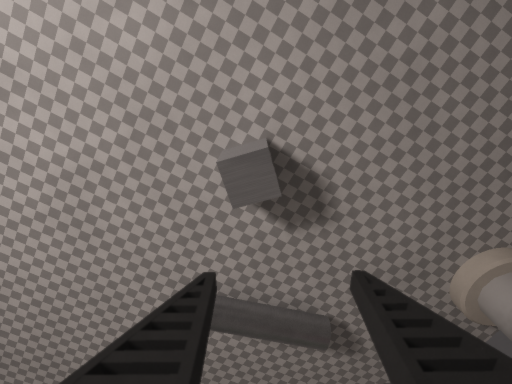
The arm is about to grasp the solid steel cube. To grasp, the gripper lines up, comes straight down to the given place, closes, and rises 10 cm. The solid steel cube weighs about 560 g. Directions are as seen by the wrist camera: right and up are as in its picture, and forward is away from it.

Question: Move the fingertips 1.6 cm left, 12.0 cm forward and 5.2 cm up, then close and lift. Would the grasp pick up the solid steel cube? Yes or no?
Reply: Yes

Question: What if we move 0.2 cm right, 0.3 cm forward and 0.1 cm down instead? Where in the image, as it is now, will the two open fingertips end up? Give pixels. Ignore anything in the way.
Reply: [222, 280] and [353, 279]

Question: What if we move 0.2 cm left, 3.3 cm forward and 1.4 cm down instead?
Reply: [221, 287] and [324, 286]
